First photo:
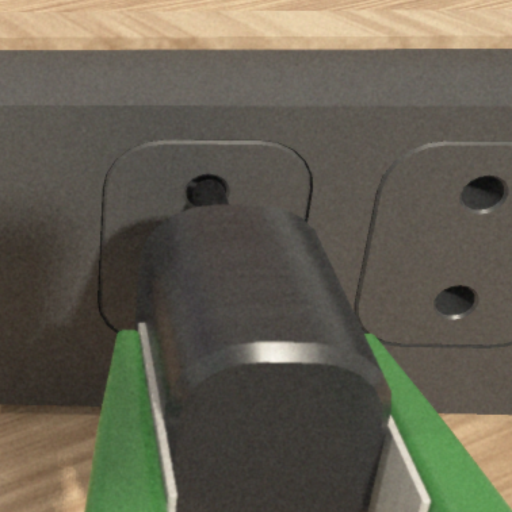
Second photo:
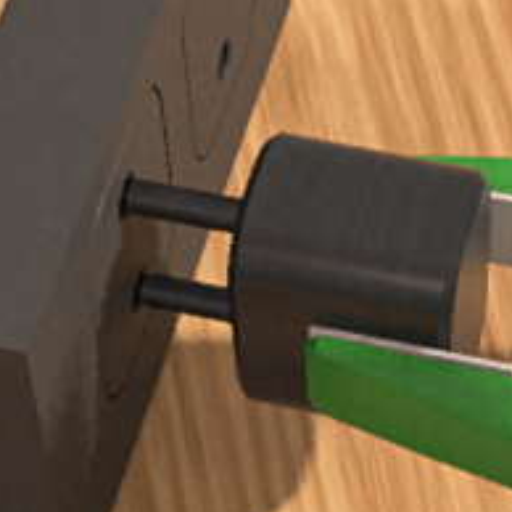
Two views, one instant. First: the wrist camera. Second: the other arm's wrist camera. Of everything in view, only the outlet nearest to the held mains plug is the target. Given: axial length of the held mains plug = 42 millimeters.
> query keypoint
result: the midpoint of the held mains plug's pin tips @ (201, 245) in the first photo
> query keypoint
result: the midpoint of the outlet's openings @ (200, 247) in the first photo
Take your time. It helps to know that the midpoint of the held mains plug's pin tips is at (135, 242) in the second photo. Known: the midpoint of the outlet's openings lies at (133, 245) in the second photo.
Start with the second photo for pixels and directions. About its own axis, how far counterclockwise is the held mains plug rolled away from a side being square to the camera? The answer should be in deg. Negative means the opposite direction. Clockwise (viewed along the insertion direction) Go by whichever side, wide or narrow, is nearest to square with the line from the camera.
-34

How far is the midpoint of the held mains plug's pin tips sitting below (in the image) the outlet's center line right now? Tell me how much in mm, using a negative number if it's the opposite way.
-0.3

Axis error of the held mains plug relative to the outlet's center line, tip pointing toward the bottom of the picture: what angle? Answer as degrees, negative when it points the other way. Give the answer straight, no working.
0
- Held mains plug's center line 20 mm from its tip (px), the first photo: (229, 340)
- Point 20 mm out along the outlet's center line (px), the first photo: (228, 343)
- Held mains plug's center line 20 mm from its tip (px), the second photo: (294, 274)
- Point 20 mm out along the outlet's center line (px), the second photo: (293, 276)
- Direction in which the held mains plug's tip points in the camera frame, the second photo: [-0.98, -0.19, 0.12]
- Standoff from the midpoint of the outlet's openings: 0.2 mm
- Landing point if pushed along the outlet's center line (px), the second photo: (133, 242)
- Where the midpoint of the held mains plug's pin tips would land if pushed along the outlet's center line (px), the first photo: (201, 244)
